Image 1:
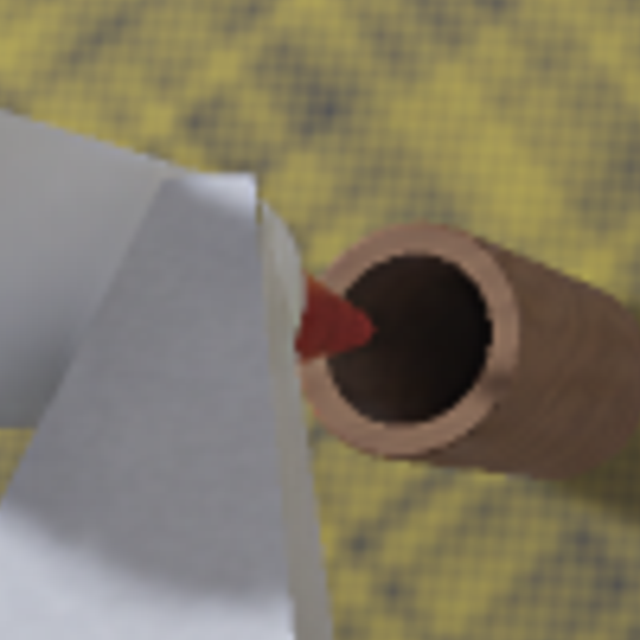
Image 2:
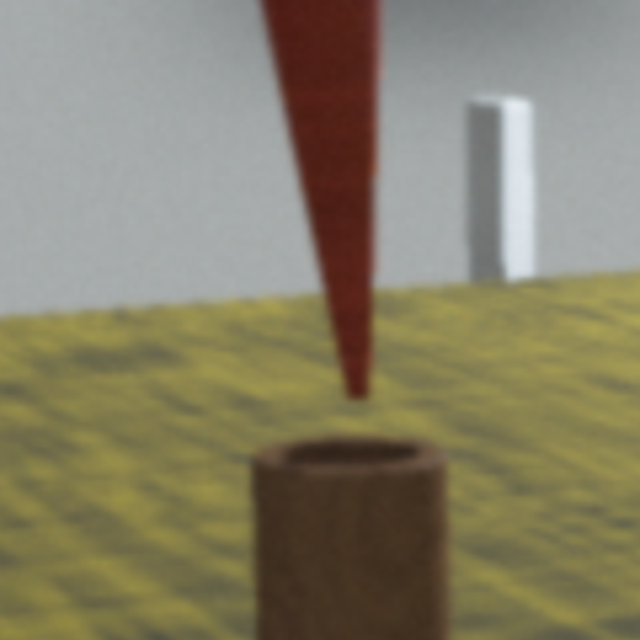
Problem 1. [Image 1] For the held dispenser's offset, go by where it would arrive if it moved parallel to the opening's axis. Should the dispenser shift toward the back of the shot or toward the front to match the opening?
Toward the front
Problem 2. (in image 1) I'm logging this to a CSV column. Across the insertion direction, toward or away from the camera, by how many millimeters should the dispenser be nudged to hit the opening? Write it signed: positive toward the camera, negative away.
2.3
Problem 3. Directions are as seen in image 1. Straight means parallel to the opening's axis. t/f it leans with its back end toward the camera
true
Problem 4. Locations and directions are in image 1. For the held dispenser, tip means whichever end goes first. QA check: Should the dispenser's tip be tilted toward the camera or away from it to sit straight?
The tip should be tilted 5° toward the camera.
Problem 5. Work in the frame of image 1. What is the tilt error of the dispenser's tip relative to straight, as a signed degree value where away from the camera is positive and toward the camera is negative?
+5°
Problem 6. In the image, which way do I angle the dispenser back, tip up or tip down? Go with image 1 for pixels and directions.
Tip down
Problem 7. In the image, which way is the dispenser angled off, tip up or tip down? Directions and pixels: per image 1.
Tip up
